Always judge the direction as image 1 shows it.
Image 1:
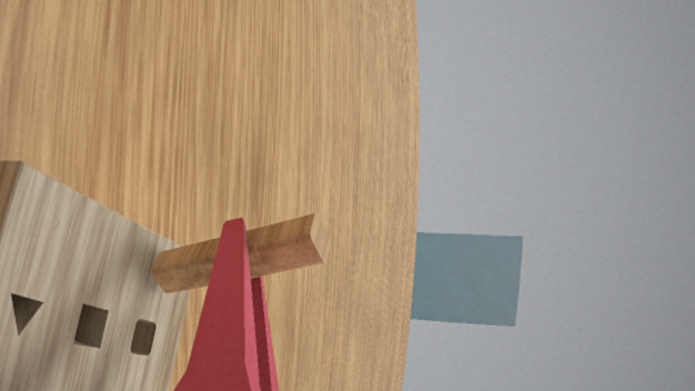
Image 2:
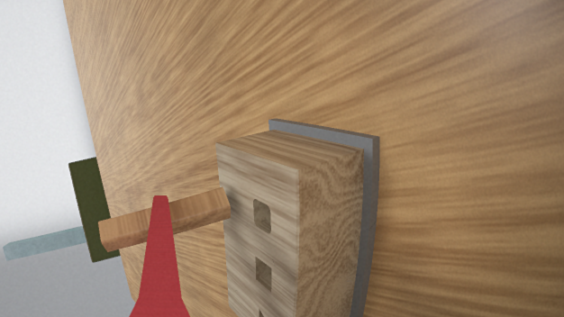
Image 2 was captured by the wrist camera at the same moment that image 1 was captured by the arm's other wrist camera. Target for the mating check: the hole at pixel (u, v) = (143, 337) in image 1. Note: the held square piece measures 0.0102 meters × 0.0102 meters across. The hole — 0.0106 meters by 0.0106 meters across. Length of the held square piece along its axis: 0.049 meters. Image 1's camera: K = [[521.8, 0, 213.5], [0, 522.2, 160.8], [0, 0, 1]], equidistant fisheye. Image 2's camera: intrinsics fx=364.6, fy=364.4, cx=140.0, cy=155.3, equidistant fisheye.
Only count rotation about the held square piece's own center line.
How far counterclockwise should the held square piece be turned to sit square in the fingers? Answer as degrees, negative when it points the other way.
11
